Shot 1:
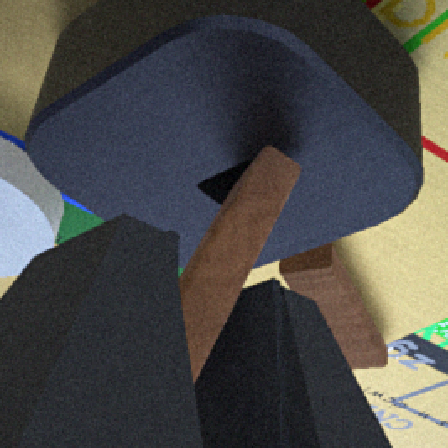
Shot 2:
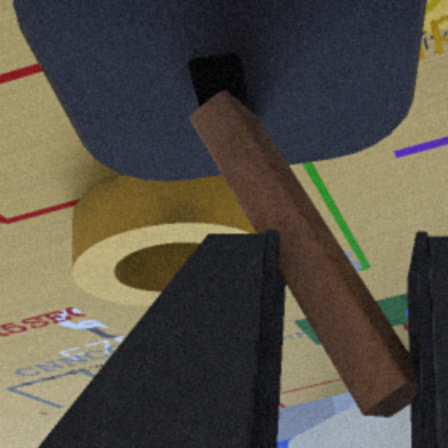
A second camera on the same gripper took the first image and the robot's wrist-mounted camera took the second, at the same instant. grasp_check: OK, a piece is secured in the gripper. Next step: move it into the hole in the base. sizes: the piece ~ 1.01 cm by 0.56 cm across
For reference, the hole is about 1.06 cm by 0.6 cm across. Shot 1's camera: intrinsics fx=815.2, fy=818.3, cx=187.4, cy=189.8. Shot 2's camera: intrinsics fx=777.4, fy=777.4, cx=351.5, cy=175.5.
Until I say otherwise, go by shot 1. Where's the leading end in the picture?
(265,180)
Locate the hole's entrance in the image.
(237,183)
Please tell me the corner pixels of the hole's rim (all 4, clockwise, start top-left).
(193,185), (253,157), (282,181), (222,207)
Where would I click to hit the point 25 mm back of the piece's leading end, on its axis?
(192,312)
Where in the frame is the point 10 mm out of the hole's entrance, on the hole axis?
(229,246)
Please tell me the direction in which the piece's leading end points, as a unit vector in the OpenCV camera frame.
[0.38, -0.57, 0.73]
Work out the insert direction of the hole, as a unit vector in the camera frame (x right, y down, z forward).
[0.14, -0.79, 0.59]
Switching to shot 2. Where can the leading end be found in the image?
(225,119)
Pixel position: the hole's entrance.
(219,84)
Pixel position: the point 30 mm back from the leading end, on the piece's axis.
(349,321)
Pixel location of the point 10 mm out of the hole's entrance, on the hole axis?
(227,155)
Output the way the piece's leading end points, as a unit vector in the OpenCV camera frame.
[-0.51, -0.74, 0.44]
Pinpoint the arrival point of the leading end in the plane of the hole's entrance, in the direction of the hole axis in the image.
(224,108)
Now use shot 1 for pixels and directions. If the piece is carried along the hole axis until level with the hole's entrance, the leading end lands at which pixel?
(266,170)
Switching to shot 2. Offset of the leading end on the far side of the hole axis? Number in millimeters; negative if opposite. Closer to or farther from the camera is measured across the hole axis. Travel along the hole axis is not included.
5
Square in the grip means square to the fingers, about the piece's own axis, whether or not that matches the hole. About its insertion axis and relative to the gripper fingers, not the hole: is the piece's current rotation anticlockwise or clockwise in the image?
anticlockwise
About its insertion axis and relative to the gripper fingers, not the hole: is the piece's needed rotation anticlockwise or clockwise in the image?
clockwise
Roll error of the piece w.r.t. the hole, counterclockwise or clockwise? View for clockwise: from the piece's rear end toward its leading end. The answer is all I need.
Counterclockwise
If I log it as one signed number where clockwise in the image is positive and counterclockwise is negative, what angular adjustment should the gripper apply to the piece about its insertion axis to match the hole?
23°
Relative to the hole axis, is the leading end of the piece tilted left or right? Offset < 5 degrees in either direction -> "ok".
Left
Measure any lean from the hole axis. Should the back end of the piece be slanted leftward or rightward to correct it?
It should be slanted leftward.
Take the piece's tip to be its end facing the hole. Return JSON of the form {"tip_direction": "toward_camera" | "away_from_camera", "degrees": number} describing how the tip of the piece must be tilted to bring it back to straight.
{"tip_direction": "toward_camera", "degrees": 2}
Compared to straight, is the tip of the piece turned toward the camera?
No
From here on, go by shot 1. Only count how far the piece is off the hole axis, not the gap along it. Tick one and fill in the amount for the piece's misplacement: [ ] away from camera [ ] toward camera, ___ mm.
Toward camera, 3 mm
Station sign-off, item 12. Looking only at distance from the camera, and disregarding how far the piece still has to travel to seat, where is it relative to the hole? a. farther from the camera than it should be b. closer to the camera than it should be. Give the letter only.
b
